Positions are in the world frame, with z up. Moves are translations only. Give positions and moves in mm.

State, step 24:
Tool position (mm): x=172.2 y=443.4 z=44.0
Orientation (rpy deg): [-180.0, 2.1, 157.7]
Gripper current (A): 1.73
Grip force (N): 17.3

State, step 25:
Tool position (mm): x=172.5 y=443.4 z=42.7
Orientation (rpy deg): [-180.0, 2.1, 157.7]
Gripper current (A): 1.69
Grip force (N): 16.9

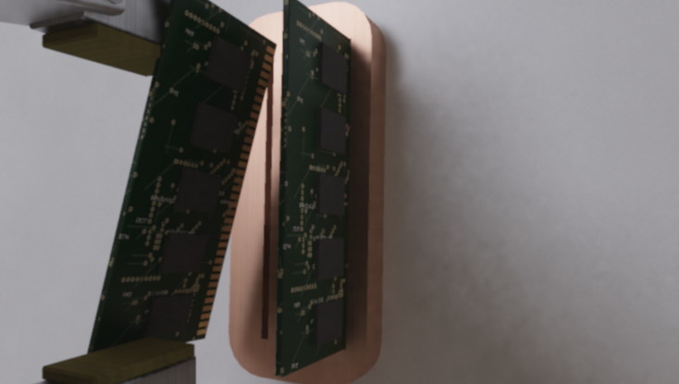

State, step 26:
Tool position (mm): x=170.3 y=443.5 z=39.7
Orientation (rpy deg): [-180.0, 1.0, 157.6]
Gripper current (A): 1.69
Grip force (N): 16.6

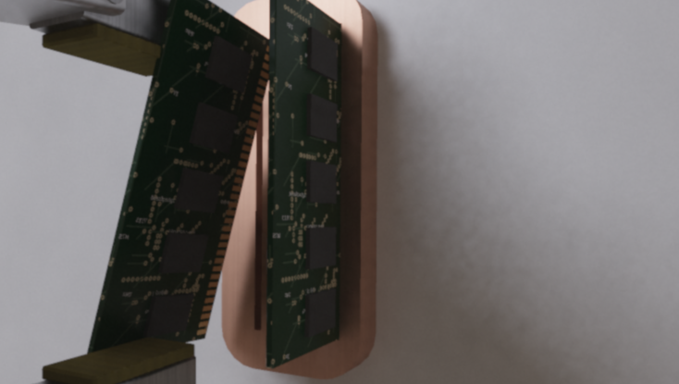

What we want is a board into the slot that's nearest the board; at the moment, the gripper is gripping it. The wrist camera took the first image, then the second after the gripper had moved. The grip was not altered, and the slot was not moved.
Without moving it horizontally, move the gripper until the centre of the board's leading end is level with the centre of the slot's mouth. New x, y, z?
x=170.3 y=443.5 z=33.4
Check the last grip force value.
16.6 N
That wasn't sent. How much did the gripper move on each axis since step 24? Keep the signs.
x=-1.9 y=0.1 z=-4.3
